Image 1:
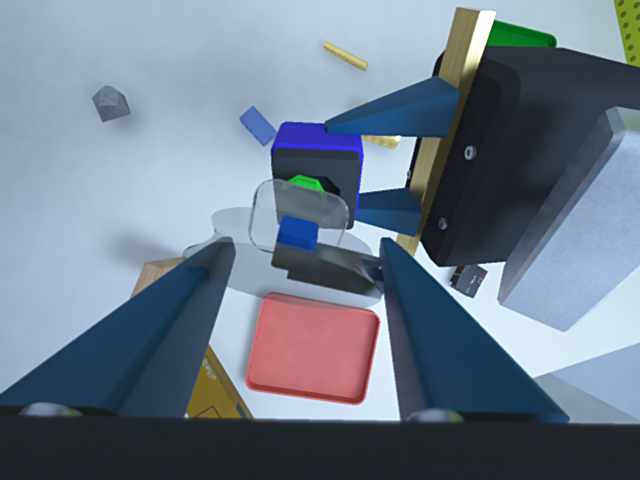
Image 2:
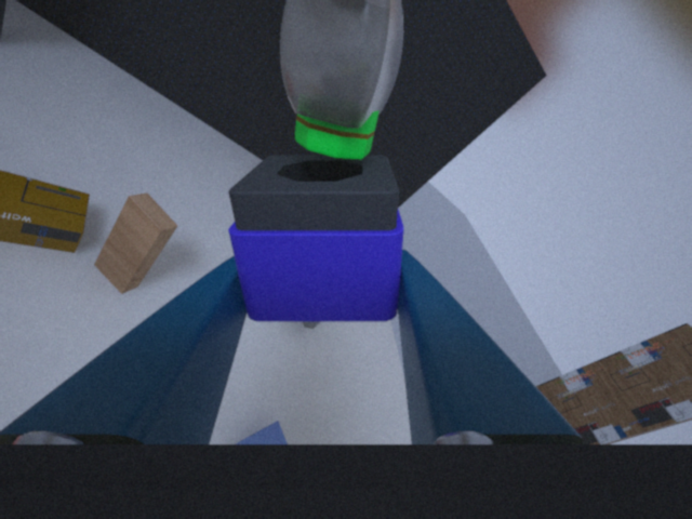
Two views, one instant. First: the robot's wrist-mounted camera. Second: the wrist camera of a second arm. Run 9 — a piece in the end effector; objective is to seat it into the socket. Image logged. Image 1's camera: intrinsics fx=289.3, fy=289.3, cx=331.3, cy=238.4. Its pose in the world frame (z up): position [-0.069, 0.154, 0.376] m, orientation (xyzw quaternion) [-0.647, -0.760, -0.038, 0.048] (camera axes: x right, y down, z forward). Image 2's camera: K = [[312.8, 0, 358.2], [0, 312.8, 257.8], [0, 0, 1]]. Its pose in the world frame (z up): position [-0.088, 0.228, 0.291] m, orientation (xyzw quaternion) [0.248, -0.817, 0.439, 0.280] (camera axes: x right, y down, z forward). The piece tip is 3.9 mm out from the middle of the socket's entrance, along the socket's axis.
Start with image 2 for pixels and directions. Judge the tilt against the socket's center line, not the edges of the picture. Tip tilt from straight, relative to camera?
2° away from the camera.
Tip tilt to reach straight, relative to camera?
2° toward the camera.
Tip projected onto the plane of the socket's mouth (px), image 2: [333, 164]
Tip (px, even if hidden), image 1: [303, 197]
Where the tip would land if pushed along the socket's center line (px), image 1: [304, 191]
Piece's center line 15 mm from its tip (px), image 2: [344, 74]
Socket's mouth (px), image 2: [321, 169]
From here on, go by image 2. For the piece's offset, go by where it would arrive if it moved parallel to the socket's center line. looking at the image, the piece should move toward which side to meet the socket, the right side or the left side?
the left side
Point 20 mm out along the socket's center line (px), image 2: [315, 65]
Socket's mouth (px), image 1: [315, 197]
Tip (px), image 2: [332, 147]
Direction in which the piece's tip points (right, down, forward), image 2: [-0.21, 0.84, 0.51]
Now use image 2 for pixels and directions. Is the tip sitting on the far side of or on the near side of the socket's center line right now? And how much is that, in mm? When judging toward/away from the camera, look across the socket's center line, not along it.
4 mm to the far side
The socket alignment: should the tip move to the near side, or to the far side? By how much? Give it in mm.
4 mm to the near side
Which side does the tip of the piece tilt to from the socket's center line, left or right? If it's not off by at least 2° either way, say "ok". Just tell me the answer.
Left
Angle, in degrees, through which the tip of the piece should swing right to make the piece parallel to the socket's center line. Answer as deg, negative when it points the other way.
12
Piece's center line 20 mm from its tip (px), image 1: [298, 221]
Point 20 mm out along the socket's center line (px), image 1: [312, 231]
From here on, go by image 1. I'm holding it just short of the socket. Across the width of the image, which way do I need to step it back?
To the right.
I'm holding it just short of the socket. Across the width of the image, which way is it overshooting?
To the left.
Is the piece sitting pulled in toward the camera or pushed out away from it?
Pulled in toward the camera, 2 mm.
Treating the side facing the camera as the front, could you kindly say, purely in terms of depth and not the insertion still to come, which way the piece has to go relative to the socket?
Toward the back
